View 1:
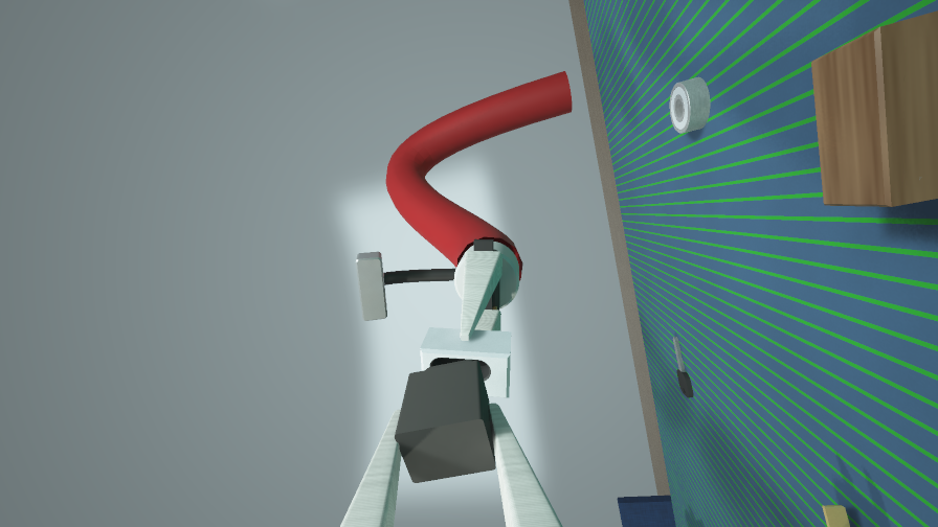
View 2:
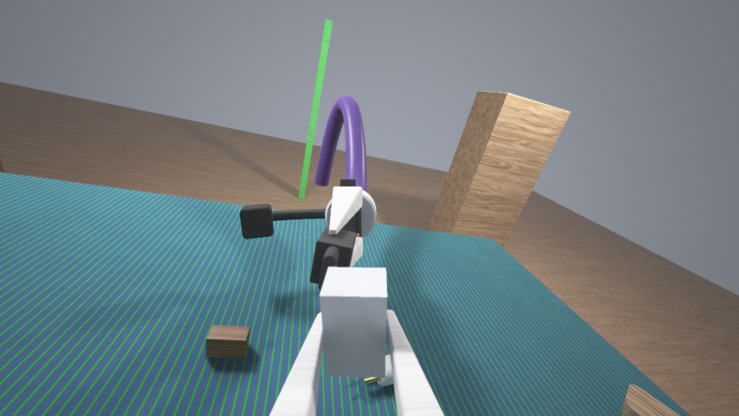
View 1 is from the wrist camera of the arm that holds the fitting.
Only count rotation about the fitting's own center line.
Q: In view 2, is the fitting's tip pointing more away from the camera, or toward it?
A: Toward
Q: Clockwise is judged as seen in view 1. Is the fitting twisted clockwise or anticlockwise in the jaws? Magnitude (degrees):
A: Anticlockwise, 11.9°
